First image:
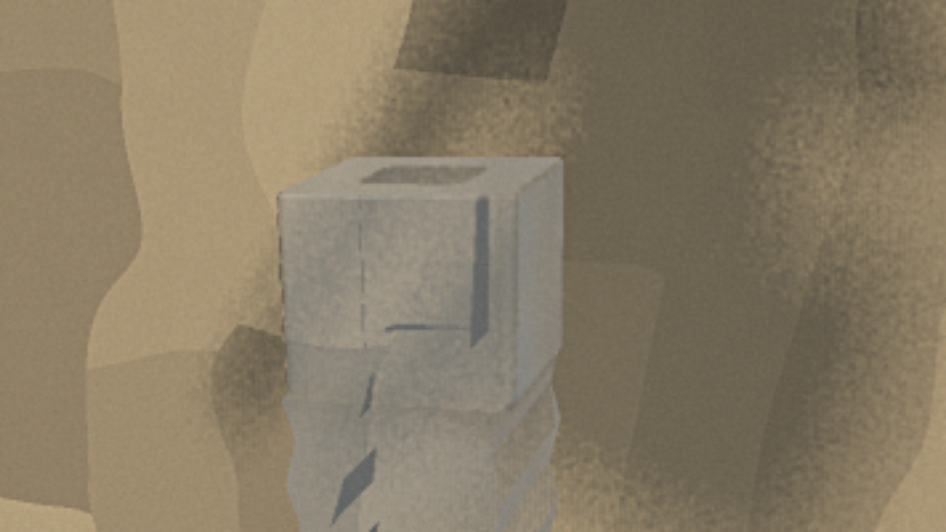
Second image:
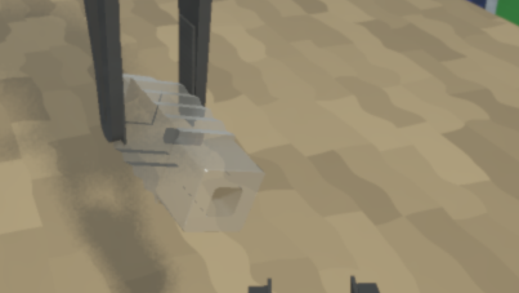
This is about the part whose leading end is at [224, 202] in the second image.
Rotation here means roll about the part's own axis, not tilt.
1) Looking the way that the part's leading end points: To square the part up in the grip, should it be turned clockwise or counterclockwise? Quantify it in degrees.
clockwise, 20 degrees
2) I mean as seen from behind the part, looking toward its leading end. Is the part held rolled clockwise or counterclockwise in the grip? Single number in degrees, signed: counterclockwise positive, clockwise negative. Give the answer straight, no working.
20
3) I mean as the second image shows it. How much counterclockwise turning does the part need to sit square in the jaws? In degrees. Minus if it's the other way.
20
